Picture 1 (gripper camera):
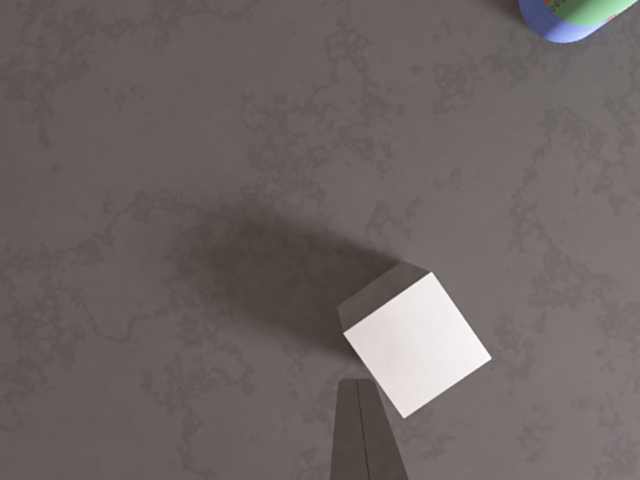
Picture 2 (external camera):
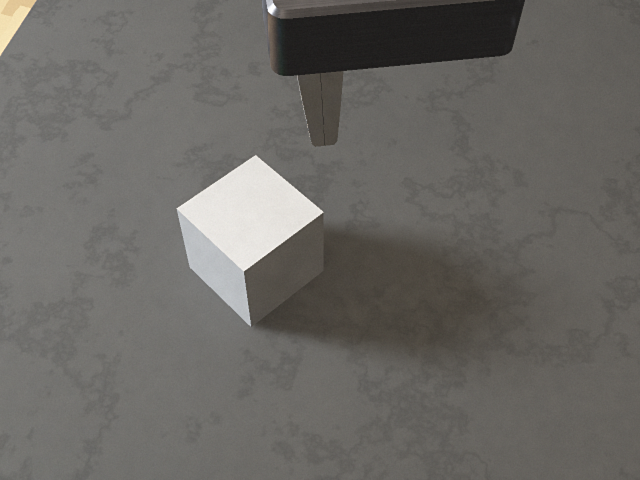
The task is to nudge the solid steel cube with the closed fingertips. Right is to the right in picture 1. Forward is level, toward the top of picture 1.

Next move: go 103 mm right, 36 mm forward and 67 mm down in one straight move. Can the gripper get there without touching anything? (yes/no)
yes
